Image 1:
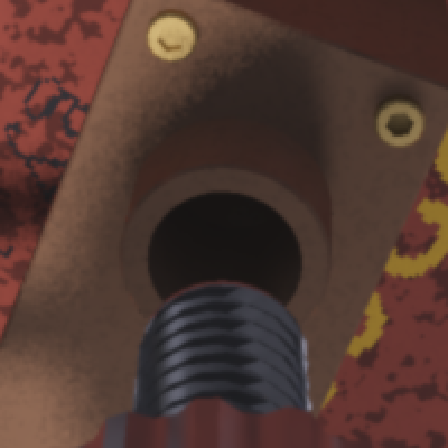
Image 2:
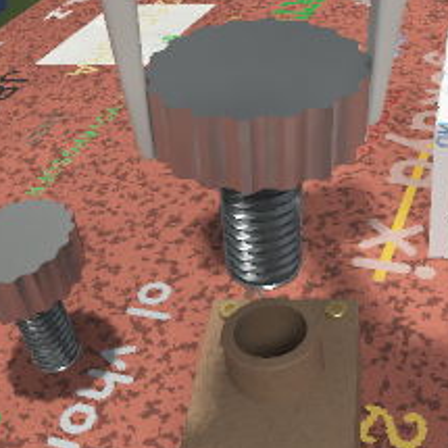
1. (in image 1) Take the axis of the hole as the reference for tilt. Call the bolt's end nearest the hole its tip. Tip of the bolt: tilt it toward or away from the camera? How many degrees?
Away, 3°
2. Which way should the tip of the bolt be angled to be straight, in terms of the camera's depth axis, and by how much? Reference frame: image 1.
Away from the camera, 3°
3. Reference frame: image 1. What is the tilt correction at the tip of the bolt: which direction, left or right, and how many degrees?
Right, 4°
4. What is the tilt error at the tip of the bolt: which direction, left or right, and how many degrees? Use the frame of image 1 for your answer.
Left, 4°
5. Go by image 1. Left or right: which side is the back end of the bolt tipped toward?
Right
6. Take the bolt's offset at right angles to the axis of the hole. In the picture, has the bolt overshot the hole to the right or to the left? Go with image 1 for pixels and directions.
It has overshot to the right.
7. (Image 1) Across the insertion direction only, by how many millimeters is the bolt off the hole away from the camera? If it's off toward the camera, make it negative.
-0.9 mm
